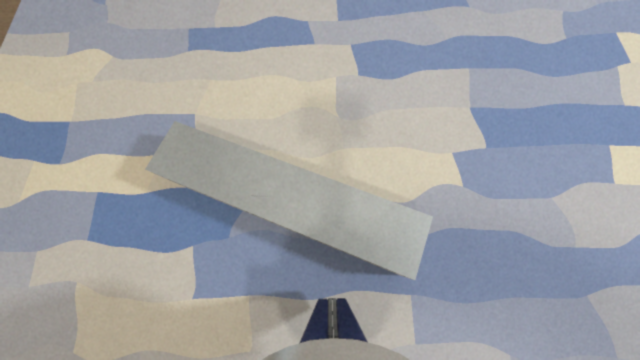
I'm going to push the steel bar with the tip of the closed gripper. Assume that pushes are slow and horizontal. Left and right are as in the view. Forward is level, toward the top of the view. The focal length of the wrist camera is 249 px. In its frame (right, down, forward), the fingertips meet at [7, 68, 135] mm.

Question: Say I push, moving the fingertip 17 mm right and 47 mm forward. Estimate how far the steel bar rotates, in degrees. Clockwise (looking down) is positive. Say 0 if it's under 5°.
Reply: -16

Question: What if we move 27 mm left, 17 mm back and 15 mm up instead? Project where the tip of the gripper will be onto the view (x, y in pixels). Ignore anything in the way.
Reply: [275, 353]

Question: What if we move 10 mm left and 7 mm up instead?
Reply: [312, 309]

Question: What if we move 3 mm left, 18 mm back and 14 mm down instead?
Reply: [327, 336]

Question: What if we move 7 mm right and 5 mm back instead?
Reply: [344, 317]

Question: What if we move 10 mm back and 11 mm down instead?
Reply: [332, 322]
